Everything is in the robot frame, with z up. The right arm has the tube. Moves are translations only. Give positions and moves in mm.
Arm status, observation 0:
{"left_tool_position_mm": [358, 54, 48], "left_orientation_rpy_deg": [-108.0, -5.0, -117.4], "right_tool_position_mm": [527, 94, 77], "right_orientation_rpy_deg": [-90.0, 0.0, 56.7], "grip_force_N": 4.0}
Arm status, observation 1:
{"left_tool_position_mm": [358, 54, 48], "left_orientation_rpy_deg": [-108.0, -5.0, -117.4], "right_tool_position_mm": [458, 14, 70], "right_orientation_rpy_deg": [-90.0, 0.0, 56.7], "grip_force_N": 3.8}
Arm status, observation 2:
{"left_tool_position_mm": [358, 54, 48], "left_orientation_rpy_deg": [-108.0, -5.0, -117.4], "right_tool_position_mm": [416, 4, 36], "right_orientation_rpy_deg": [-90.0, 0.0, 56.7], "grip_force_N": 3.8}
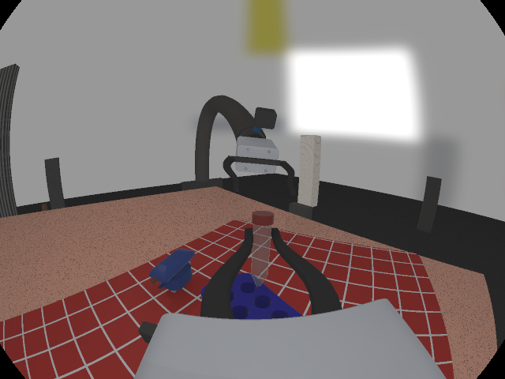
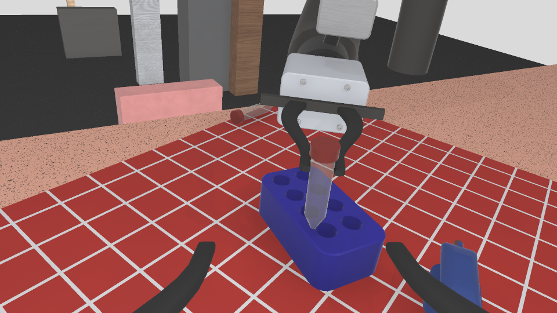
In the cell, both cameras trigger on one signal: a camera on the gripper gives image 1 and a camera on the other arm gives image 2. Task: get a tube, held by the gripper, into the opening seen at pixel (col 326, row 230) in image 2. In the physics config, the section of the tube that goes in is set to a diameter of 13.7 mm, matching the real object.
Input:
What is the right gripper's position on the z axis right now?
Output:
36 mm
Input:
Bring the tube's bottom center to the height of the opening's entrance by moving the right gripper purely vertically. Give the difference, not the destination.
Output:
[0, 0, -1]
